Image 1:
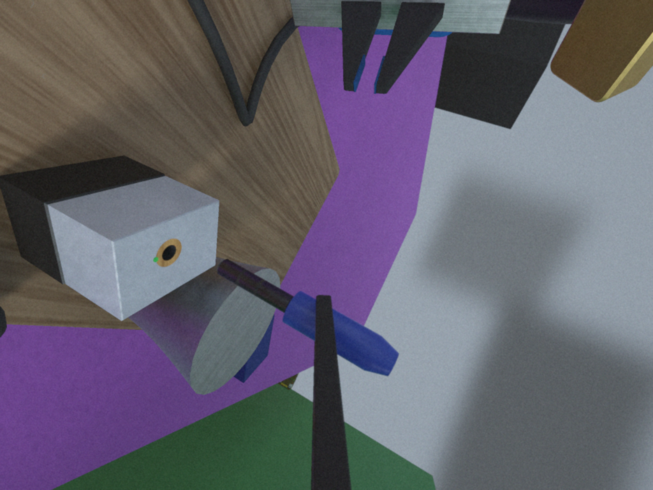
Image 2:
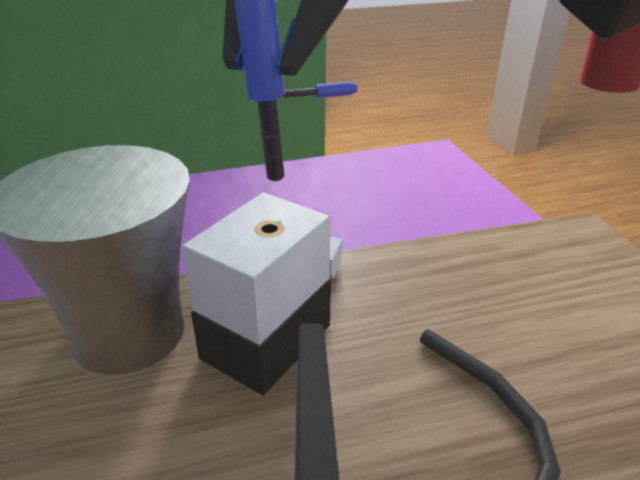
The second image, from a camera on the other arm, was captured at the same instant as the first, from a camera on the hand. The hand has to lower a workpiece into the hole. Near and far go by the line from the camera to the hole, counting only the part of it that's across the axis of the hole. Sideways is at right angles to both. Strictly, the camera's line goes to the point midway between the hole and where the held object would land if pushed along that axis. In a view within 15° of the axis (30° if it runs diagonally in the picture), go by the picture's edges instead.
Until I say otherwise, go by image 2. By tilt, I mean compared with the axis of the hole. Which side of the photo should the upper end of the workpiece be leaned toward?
The right.
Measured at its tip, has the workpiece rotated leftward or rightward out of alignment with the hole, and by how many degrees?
Rightward, 4°
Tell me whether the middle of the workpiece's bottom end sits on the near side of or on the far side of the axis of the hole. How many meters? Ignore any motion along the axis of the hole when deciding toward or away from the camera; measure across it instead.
near side, 0.0045 m
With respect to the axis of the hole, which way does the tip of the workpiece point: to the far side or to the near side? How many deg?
near side, 2°
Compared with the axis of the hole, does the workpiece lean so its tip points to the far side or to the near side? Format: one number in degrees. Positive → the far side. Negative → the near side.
-2
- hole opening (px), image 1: (169,252)
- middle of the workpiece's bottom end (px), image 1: (221,265)
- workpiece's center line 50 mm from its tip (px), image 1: (345,336)
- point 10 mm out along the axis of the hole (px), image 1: (189,263)
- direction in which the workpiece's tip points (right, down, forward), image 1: [-0.87, -0.44, 0.23]
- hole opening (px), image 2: (269,228)
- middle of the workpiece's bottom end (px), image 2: (276,178)
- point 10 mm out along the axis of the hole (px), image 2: (268,206)
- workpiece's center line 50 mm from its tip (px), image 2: (258,29)
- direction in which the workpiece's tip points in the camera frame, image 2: [0.06, 0.84, 0.54]
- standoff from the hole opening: 0.0237 m
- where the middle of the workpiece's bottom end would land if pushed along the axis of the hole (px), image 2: (278,234)
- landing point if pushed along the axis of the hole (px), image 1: (171,239)
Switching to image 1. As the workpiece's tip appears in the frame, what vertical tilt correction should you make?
Tip tilted down
